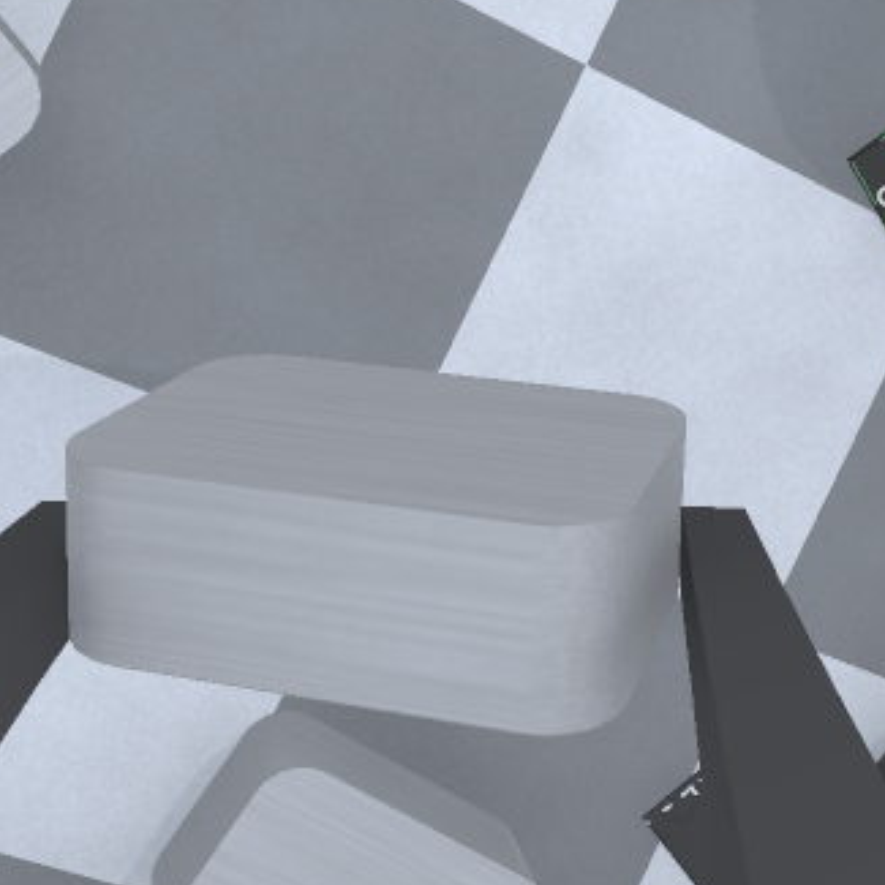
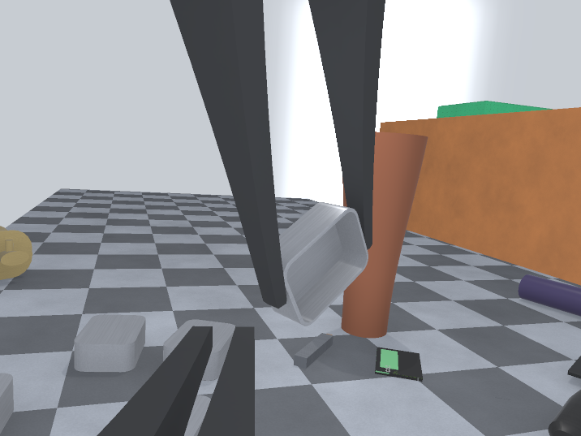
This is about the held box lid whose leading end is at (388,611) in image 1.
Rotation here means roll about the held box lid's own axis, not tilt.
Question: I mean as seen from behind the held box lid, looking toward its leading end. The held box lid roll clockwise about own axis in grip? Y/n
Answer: yes

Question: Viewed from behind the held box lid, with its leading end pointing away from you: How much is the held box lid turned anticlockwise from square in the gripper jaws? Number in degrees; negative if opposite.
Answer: -14

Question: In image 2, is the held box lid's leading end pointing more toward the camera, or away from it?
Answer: toward

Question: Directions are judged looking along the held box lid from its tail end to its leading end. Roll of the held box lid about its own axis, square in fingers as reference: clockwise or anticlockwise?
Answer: clockwise

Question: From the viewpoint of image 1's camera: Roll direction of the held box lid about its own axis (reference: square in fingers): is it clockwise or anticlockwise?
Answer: clockwise
